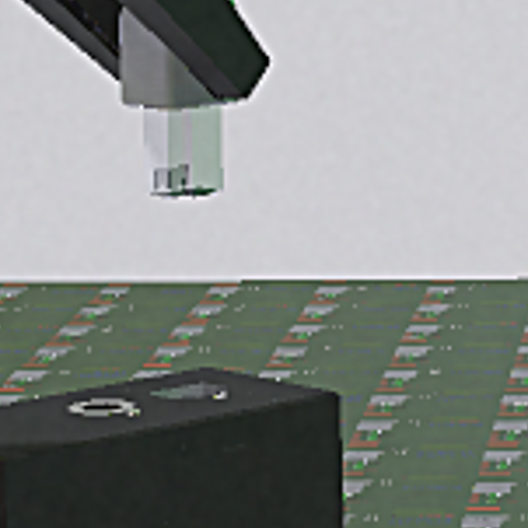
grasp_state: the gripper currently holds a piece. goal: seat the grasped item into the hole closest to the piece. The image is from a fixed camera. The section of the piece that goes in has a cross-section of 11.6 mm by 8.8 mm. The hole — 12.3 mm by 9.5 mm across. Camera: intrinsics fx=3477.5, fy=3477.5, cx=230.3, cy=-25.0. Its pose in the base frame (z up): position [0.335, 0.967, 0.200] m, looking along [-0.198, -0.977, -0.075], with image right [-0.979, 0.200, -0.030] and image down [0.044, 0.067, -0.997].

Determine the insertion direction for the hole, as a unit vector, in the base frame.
[0.00, 0.00, -1.00]
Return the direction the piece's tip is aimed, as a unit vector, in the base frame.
[0.00, 0.00, -1.00]
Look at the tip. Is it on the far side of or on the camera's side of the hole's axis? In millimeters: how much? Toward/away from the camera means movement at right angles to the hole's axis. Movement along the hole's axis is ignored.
Can't tell exactly from this view: somewhere between 2 mm to the camera's side and 11 mm to the far side. I'd look again from closer, or from another side.
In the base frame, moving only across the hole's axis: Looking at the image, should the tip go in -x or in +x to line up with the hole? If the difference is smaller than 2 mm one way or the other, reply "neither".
neither
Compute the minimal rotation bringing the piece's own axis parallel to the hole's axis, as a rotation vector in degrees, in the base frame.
[0, 0, 0]
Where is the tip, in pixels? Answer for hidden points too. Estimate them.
[184, 192]
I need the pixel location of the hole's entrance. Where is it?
[189, 390]
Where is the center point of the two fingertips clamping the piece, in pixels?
[201, 79]
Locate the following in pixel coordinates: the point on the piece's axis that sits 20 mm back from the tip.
[181, 73]
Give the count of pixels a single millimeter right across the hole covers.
5.9
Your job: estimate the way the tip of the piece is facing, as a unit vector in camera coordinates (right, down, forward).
[0.03, 1.00, 0.08]
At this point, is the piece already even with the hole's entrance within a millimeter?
no
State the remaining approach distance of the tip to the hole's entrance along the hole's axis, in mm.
34 mm
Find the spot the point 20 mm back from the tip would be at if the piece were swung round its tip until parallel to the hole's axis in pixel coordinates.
[180, 73]
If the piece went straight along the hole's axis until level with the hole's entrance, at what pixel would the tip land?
[190, 390]
